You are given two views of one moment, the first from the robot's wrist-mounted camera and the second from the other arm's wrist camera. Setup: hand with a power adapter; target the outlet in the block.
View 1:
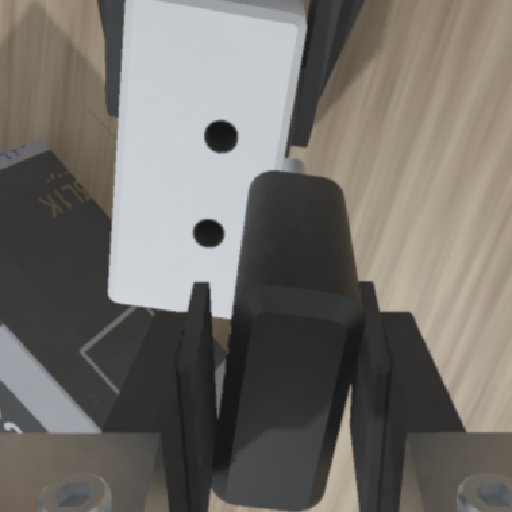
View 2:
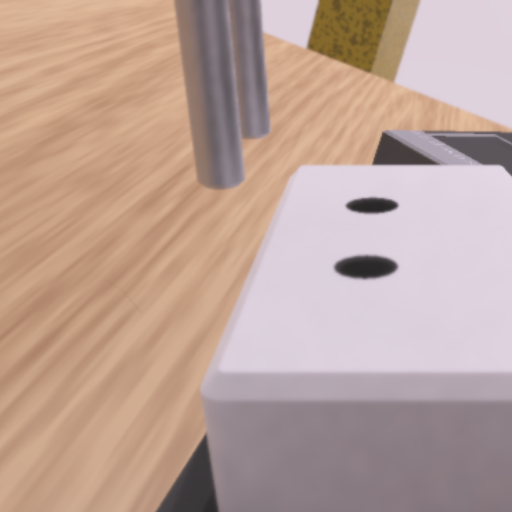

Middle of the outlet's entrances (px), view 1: x=214, y=186
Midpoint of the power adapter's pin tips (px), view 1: x=284, y=220
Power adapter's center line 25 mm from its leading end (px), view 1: x=283, y=287
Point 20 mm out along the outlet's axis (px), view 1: x=205, y=231
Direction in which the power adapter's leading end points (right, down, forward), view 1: [0.01, -0.51, 0.86]
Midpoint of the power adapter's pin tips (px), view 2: x=238, y=157
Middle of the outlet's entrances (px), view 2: x=369, y=233
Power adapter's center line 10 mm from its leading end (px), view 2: x=227, y=50
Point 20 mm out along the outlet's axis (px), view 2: x=364, y=23
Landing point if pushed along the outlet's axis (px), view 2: x=246, y=229
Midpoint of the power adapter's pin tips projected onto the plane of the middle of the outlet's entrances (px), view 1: x=284, y=204
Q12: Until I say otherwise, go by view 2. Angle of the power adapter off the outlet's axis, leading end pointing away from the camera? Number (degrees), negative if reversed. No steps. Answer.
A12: 0.1
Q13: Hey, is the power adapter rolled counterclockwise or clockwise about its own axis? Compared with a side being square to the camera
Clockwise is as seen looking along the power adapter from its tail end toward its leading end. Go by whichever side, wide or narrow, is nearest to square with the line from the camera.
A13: Clockwise
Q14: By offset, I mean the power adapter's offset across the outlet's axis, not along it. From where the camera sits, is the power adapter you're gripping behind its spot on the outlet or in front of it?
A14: Behind
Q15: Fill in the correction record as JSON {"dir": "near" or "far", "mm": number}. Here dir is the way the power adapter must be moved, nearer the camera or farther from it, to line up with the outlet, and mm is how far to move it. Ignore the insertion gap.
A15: {"dir": "near", "mm": 2.8}
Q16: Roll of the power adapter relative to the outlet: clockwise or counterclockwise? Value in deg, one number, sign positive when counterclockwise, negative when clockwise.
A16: 0.9
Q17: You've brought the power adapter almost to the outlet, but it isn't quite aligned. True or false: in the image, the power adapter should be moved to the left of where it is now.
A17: False
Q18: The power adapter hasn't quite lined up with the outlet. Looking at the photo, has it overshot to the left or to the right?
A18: It has overshot to the left.
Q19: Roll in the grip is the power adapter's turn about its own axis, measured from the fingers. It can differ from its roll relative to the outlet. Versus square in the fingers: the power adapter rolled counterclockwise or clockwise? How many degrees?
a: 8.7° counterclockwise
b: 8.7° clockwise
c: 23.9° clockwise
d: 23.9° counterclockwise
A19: b
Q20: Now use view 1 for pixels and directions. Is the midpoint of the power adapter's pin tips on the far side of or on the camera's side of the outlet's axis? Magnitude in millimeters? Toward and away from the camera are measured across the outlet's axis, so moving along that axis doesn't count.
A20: 1.9 mm to the far side
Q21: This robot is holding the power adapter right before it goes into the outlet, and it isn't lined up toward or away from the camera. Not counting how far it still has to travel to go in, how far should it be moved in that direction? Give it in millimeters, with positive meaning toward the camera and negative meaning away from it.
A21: +1.9 mm
